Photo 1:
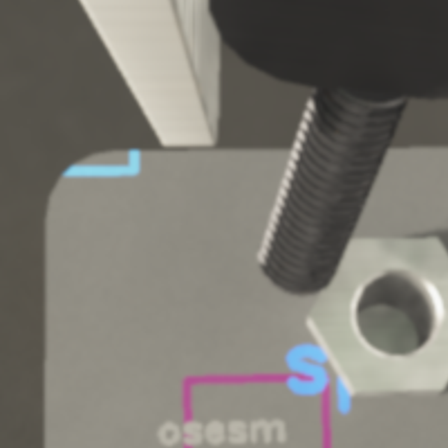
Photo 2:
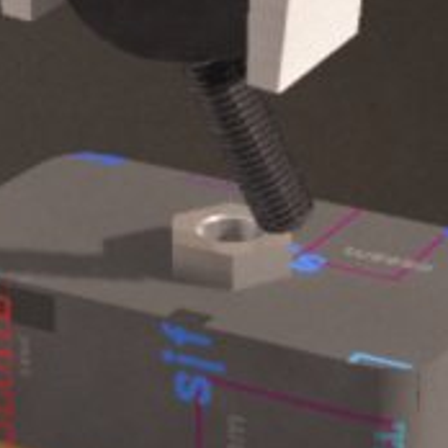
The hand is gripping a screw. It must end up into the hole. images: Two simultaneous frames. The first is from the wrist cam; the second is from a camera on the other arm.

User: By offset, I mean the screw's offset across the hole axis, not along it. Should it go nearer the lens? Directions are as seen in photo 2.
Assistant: No
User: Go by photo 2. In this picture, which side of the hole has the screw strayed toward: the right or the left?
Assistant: It has strayed toward the right.
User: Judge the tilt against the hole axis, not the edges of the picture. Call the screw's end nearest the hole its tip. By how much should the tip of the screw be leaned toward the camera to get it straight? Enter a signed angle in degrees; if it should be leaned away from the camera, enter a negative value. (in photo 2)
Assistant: 16°
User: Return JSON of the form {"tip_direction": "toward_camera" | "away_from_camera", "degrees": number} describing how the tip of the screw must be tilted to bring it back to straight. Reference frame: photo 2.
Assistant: {"tip_direction": "toward_camera", "degrees": 16}
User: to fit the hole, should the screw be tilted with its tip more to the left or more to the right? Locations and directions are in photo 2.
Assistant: left
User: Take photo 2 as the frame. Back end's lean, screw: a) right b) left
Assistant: b
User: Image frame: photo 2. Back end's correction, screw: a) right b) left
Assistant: a
